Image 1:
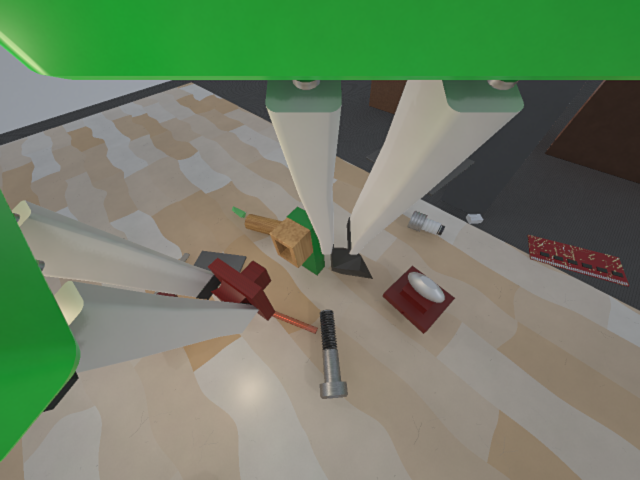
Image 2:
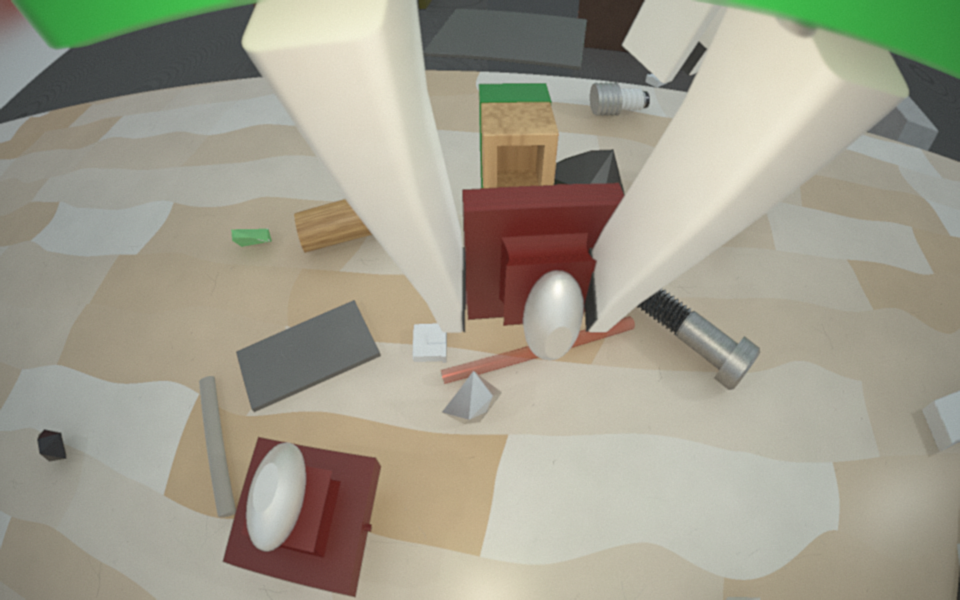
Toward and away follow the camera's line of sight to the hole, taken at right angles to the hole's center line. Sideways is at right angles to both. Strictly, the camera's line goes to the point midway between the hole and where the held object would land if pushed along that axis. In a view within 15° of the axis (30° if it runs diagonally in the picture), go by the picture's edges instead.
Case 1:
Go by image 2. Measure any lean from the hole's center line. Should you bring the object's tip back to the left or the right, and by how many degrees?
The right, 3°
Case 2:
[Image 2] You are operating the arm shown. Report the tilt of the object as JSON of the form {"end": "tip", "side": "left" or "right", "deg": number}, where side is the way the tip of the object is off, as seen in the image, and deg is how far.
{"end": "tip", "side": "left", "deg": 3}
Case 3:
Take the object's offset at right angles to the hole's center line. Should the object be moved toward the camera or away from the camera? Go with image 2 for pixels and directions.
away from the camera
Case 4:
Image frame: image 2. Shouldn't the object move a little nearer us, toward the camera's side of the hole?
No
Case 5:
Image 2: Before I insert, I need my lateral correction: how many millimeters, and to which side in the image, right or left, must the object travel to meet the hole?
0.8 mm, left
